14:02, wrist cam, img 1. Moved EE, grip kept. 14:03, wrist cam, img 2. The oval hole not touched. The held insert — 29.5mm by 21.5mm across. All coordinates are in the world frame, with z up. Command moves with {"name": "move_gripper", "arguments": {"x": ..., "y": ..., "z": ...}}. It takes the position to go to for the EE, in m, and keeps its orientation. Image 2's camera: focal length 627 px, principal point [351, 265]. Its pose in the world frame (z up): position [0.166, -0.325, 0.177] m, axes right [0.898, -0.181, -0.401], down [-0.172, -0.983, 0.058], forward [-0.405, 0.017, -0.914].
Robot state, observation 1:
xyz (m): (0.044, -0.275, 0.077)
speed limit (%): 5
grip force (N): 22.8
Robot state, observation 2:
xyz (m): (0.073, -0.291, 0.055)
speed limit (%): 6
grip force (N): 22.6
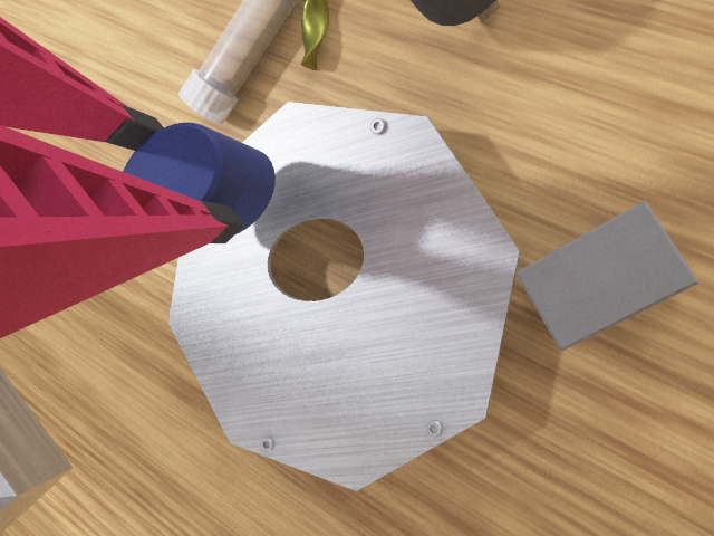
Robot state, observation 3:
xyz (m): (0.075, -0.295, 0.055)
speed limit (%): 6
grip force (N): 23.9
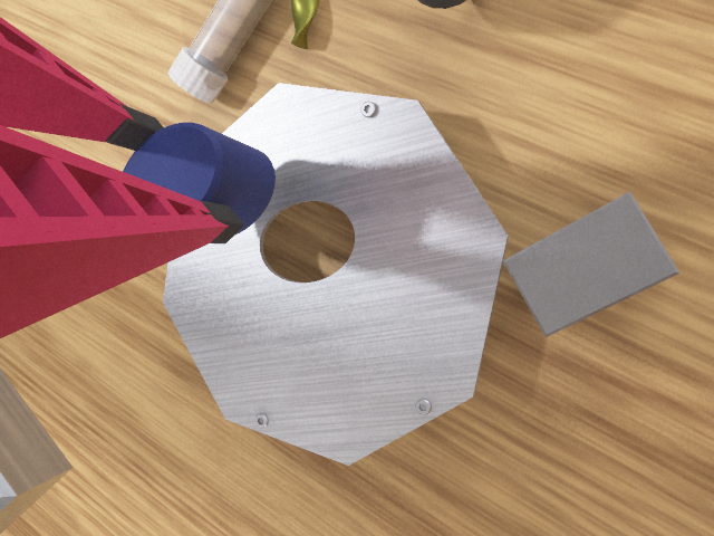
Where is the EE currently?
(0.075, -0.295, 0.055)
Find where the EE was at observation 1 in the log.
(0.044, -0.275, 0.077)
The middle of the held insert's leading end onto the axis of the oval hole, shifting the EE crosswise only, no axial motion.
{"name": "move_gripper", "arguments": {"x": 0.088, "y": -0.312, "z": 0.055}}
